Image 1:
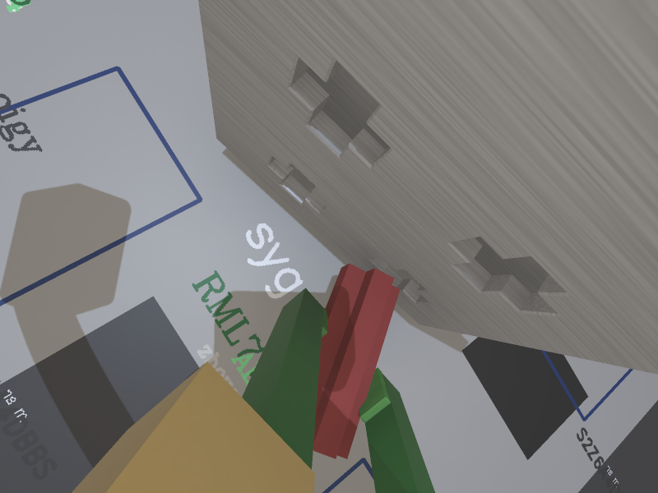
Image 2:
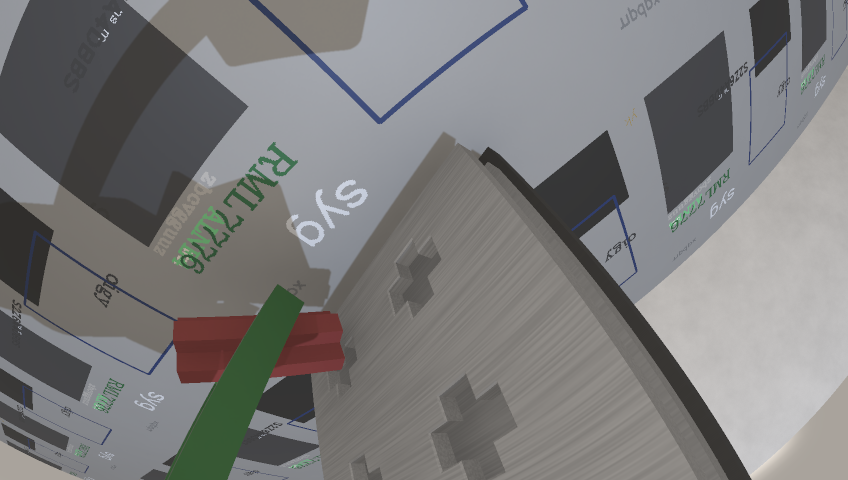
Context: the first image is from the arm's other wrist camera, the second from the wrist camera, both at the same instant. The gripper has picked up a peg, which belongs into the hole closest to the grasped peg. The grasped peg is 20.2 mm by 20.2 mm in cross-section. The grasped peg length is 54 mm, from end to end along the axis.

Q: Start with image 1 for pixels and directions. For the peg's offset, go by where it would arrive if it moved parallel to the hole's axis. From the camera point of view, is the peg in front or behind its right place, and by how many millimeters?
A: Behind, 3 mm
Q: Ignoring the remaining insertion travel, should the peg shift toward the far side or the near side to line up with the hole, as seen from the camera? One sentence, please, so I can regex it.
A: It should shift toward the near side.
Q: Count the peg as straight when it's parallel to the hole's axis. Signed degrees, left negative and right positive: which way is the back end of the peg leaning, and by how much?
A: +18°
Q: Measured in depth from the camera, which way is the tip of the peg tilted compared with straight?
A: Away from the camera
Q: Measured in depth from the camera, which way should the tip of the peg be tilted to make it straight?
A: Toward the camera
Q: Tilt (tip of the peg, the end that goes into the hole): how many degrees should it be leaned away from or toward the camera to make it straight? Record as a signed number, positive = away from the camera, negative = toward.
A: -4°
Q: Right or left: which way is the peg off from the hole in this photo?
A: It's off to the left.
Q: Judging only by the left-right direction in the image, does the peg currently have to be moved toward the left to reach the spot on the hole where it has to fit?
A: No
